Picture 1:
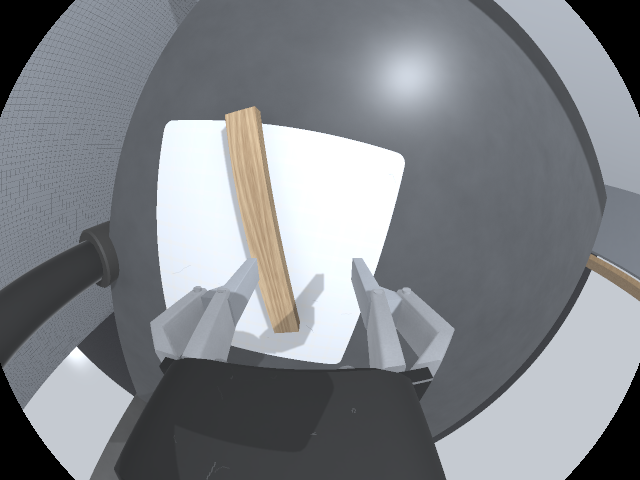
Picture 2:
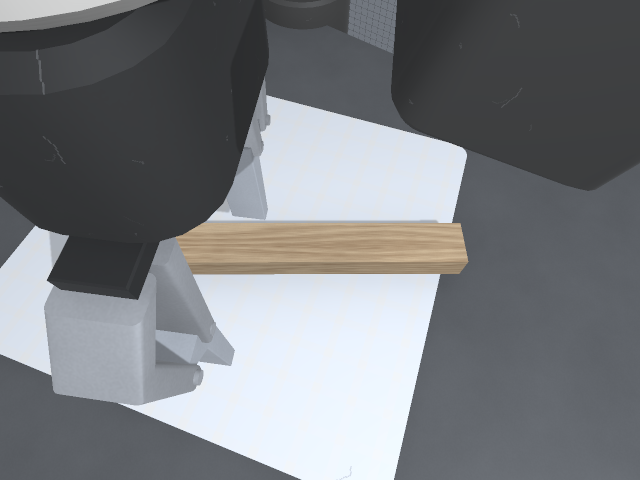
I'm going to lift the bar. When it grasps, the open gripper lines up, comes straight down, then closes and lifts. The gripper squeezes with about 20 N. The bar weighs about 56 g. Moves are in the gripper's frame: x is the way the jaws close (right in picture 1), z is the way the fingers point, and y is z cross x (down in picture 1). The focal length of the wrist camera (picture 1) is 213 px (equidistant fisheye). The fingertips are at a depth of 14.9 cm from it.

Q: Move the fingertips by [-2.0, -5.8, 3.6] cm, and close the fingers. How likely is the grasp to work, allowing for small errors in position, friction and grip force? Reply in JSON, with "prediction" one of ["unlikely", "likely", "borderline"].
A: {"prediction": "unlikely"}

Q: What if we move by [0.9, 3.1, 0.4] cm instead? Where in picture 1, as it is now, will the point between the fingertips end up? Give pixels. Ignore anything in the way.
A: [316, 302]

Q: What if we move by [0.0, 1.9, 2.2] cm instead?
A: [306, 278]

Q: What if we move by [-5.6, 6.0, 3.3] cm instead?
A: [252, 307]

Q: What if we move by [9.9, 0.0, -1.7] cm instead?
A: [444, 276]

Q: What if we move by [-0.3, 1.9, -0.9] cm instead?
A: [300, 299]

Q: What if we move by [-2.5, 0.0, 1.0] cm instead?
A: [272, 263]

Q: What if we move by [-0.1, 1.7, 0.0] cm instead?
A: [304, 290]

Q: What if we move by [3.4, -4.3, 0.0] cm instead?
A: [355, 208]
